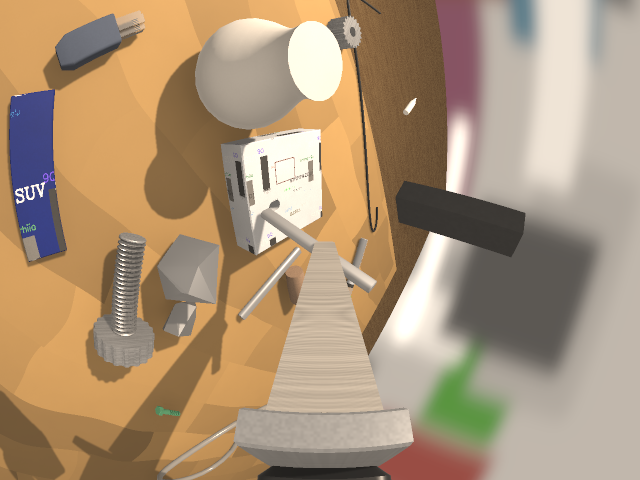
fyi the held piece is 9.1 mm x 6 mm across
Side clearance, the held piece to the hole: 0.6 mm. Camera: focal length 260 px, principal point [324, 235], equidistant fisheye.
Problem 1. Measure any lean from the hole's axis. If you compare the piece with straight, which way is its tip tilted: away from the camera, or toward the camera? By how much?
Toward the camera, 9 degrees
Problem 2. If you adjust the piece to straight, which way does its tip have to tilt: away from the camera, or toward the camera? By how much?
Away from the camera, 9 degrees
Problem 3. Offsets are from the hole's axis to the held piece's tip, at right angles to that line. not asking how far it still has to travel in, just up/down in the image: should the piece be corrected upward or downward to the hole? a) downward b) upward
b
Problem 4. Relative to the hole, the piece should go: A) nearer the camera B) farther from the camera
B
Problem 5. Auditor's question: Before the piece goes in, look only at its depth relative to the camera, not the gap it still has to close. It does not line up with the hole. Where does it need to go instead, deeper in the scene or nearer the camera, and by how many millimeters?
Deeper in the scene, 9.4 mm
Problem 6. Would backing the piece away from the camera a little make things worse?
No
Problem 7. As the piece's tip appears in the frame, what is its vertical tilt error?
Tip tilted up
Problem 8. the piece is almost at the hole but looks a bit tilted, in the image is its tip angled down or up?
its tip is angled up.
